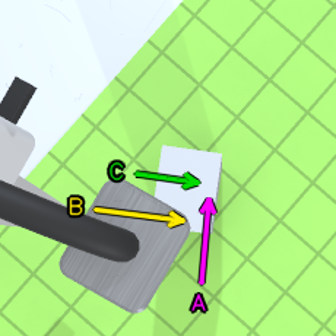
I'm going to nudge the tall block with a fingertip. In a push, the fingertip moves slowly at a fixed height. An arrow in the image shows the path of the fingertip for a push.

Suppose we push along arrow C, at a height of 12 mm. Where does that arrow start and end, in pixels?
From (136, 173) to (197, 182)

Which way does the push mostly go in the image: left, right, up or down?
right

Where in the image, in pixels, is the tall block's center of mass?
(189, 193)

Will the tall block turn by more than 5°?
Yes
